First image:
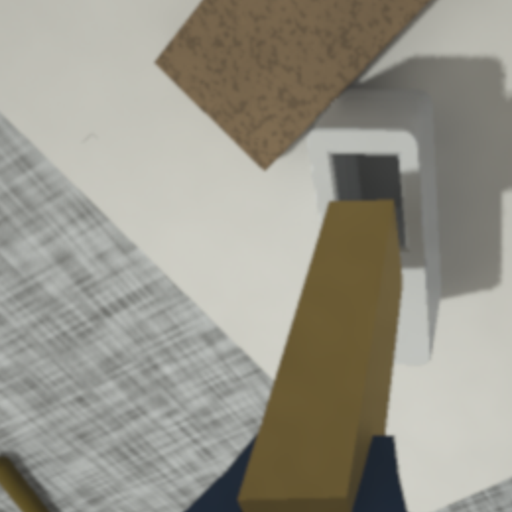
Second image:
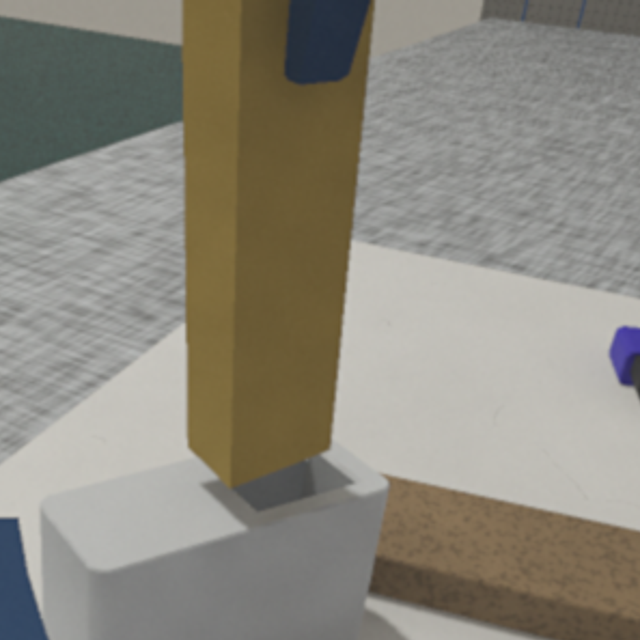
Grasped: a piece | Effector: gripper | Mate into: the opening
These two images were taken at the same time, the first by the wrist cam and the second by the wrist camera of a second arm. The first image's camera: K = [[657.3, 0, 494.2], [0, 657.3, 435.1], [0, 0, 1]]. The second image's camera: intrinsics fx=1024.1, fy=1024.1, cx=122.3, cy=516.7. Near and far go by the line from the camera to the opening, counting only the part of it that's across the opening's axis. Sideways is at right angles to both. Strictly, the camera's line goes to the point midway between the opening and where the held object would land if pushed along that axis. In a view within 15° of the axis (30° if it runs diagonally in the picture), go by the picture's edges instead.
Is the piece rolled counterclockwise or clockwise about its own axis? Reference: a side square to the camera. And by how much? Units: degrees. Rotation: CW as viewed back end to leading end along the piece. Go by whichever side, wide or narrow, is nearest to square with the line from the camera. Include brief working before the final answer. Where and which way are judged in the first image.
Across its leading end, its midline runs from (337, 244) to (398, 243)
Square to the camera, that would run from (336, 235) to (398, 251)
So it's rolled about 18° counterclockwise
Final answer: counterclockwise, 18 degrees
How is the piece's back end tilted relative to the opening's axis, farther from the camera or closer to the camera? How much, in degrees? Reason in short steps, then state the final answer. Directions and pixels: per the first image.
Leading end at (367, 243)
50 mm back along its center line: (347, 348)
If it were straight, that would be at (334, 329)
The difference has a component of 12.7 px farther from the camera
At about 3.4 px/mm, that's 12.7 / 3.4 = 3.7 mm
Its back end leans asin(3.7 / 50) = 4° that way, so its leading end points closer to the camera
Final answer: farther, 4 degrees
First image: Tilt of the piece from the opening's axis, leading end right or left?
left
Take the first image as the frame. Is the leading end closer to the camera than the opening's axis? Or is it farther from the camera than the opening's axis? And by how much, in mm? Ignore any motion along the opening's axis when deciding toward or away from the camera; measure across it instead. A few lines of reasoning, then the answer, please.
The first image: leading end at (367, 243), opening at (370, 203)
The second image: leading end at (258, 448), opening at (285, 474)
Let g be the gap along the axis, d the offset away from the first image's camera, and s the offset to the right in the first image
s ≈ 3.7 mm
In the first image it looks 10.7 mm out along the axis: 0.39 g + 0.92 d - 0.02 s = 10.7
In the second image it looks 5.1 mm out along the axis: 0.85 g - 0.11 d - 0.51 s = 5.1
Solving: g = 9.2 mm, d = 7.8 mm
Final answer: farther, 7.8 mm
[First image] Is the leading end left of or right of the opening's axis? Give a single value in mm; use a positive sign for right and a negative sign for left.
3.7
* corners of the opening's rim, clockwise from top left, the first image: (331, 154), (398, 155), (405, 248), (344, 247)
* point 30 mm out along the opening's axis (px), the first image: (352, 245)
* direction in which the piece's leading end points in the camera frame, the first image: [-0.03, -0.72, 0.70]
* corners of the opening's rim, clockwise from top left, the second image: (213, 467), (309, 442), (357, 480), (258, 508)
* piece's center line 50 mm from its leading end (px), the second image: (267, 245)
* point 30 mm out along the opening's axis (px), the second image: (300, 359)
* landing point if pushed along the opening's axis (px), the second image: (254, 482)
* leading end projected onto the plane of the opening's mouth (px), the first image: (372, 231)
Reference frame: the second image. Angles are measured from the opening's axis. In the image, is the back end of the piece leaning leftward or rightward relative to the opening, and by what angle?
Leftward, 3°
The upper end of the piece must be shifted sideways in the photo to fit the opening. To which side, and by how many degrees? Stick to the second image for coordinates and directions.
Right, 3°
